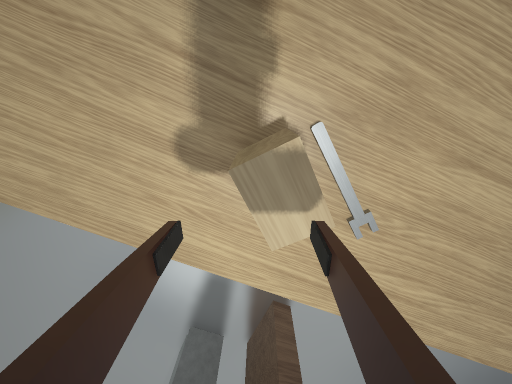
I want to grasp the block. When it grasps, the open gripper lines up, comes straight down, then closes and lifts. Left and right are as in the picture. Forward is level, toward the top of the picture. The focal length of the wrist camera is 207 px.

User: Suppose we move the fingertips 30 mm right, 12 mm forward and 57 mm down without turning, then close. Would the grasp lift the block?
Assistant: Yes

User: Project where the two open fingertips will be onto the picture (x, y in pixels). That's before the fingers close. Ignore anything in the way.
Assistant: [232, 187] and [329, 186]

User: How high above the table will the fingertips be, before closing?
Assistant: 68 mm
